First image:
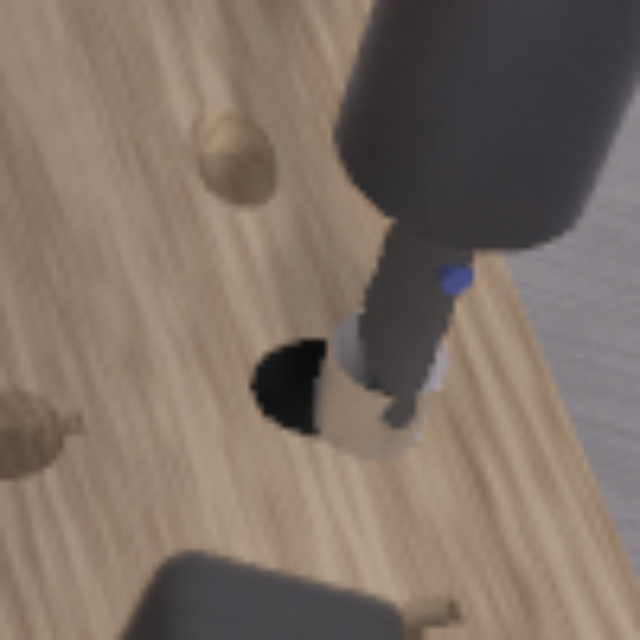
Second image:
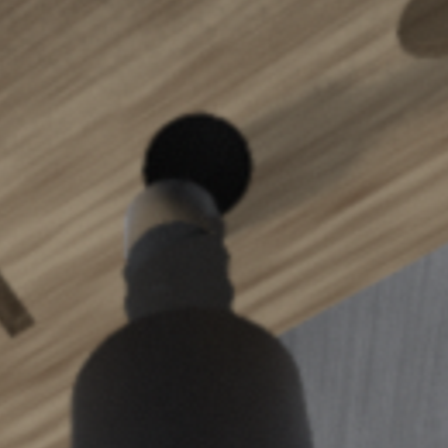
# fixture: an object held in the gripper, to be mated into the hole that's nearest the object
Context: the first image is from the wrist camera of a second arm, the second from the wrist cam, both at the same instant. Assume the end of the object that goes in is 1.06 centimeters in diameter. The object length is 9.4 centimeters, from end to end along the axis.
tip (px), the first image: x=365, y=418
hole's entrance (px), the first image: x=316, y=387
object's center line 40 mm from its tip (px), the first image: x=487, y=93
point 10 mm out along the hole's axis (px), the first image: x=326, y=312
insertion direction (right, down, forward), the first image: [-0.06, 0.59, 0.80]
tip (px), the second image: x=171, y=222
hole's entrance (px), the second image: x=197, y=169
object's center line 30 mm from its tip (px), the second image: x=184, y=388
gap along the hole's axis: 0.9 mm
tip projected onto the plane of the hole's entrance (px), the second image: x=171, y=218
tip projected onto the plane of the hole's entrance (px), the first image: x=364, y=424
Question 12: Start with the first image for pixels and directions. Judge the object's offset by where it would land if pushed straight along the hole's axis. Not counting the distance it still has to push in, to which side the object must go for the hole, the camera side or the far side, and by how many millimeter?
To the far side, 3.7 mm.
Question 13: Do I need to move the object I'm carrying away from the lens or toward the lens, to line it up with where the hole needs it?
I need to move it away from the lens.
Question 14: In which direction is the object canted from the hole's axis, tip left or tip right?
left
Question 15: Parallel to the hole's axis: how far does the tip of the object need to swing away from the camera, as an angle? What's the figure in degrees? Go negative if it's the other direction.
1
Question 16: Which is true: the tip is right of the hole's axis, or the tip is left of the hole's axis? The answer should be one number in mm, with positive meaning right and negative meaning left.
4.9
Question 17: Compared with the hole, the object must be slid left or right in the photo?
Left
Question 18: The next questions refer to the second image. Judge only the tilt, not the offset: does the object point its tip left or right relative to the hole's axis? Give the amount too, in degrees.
left, 3°
